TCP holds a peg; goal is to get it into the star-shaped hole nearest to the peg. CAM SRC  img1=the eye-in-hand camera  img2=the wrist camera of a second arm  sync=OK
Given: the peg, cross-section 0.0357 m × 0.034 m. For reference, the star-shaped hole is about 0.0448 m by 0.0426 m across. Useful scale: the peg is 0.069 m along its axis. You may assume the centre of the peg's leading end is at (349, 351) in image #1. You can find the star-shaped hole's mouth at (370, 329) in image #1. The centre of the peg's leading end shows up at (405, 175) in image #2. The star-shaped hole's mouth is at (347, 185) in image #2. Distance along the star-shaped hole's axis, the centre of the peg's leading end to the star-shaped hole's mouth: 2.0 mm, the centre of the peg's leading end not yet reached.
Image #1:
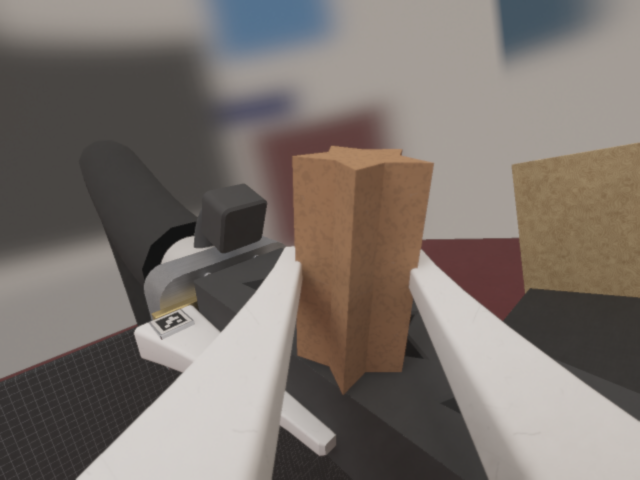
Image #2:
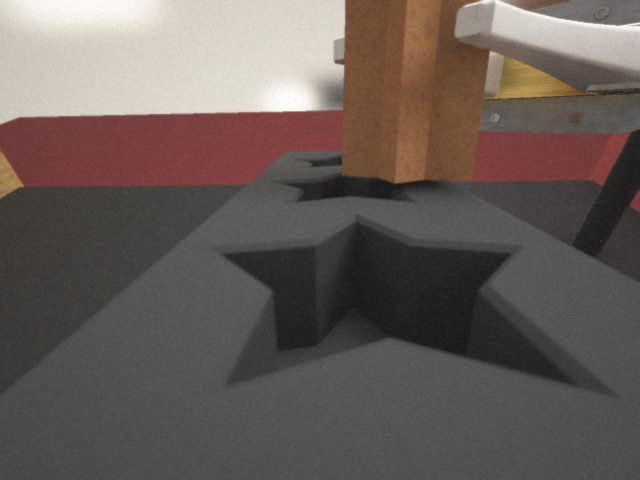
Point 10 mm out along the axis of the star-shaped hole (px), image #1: (371, 307)
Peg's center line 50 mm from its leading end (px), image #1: (358, 220)
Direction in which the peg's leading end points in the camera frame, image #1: [-0.01, 0.91, 0.41]
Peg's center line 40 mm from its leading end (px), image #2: (417, 19)
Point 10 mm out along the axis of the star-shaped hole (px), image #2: (347, 149)
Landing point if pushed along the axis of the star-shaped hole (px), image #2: (404, 182)
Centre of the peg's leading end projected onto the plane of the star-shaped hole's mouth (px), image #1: (349, 355)
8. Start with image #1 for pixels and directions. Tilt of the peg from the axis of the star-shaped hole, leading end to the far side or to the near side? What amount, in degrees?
Far side, 3°
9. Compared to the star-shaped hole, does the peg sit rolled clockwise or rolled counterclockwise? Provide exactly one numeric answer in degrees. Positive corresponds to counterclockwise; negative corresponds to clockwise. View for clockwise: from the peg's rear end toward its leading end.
15
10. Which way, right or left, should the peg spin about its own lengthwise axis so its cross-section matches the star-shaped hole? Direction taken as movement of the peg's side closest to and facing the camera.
Left
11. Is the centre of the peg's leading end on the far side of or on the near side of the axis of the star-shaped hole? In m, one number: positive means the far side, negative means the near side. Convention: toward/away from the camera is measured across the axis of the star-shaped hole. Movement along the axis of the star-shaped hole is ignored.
-0.0161
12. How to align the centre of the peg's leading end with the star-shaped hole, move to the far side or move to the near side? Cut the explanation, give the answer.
Far side
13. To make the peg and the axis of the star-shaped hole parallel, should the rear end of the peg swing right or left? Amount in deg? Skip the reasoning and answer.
Left, 3°
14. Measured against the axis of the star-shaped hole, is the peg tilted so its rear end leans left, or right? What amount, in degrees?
Right, 3°
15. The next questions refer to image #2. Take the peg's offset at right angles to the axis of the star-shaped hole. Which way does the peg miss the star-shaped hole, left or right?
right
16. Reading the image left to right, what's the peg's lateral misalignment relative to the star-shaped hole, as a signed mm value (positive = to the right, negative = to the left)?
+16.7 mm
